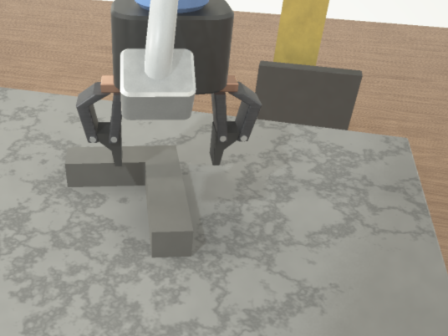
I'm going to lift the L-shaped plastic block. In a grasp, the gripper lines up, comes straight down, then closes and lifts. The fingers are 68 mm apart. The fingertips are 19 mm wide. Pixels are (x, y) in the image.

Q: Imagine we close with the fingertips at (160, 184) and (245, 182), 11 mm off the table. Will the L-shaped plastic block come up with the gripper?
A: No.
